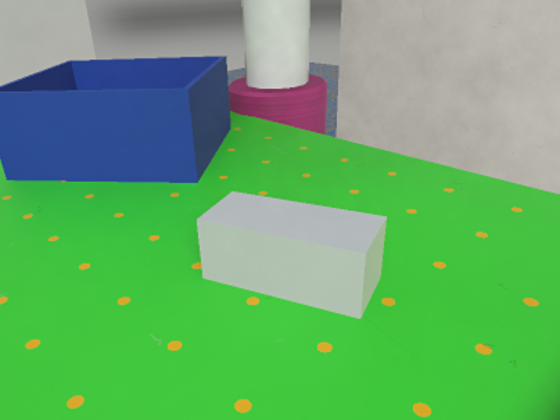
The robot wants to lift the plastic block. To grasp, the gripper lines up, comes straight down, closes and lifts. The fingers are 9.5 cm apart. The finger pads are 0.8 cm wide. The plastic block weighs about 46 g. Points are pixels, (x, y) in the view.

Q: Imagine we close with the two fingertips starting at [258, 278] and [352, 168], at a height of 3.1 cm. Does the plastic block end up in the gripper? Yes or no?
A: No
